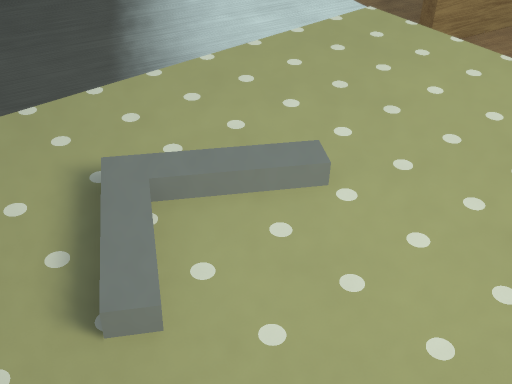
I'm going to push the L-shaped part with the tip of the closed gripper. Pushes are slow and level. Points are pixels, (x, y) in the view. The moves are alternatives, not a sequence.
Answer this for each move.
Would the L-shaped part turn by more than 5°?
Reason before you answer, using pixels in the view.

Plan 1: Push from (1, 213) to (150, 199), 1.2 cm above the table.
Center of mass: (183, 201)
Looking along the push, its line passes 0.1 cm right of the center of mass.
That leaves almost no lever to turn it.
Answer: No

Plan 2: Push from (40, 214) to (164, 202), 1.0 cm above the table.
Center of mass: (183, 201)
Looking along the push, its line passes 0.2 cm right of the center of mass.
That leaves almost no lever to turn it.
Answer: No
